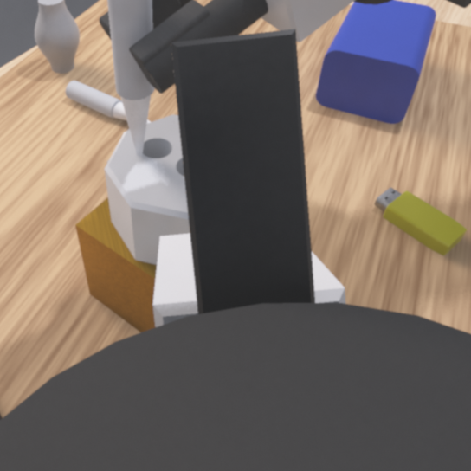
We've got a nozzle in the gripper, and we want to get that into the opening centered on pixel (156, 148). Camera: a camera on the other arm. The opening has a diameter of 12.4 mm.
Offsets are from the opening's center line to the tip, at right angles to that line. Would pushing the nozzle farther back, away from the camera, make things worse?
No
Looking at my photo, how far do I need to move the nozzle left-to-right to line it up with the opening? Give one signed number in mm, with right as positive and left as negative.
+6.8 mm
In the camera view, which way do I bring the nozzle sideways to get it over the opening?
To the right
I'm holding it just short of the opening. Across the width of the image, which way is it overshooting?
To the left.
